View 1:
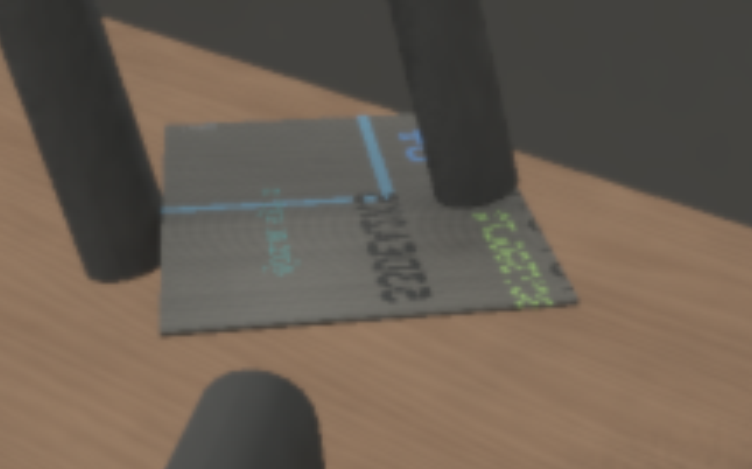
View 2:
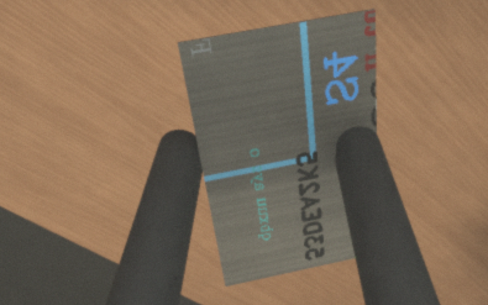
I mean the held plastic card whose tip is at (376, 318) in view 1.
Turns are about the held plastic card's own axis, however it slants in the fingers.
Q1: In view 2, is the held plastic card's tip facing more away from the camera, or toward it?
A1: away
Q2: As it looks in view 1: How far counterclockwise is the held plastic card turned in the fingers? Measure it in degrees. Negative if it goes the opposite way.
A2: -11
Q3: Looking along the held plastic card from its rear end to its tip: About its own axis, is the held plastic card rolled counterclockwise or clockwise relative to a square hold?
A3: counterclockwise
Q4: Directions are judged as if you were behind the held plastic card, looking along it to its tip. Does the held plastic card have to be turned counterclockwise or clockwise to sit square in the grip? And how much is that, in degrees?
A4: clockwise, 11°
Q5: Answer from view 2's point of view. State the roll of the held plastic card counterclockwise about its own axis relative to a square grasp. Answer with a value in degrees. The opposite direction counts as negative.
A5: 11
